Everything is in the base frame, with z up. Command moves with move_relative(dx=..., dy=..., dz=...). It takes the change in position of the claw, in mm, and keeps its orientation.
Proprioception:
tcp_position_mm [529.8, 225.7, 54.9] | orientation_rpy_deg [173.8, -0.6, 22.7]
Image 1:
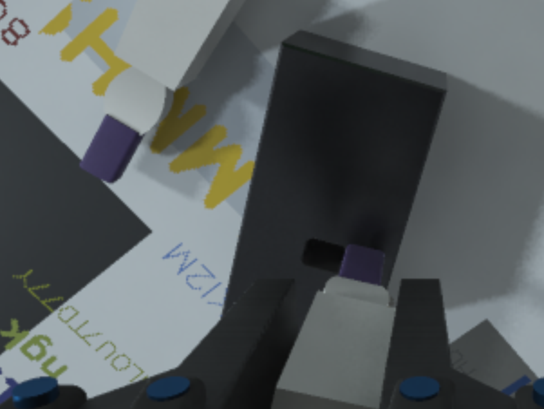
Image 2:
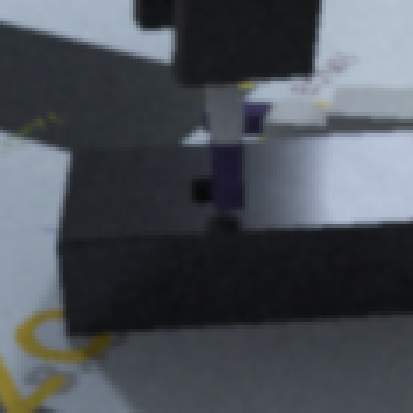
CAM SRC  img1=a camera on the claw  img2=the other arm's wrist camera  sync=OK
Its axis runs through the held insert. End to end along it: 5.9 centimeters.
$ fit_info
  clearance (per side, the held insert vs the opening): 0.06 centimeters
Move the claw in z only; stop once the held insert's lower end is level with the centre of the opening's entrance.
move_relative(dx=0.0, dy=0.0, dz=-2.7)
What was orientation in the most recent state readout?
[173.8, -0.6, 22.7]
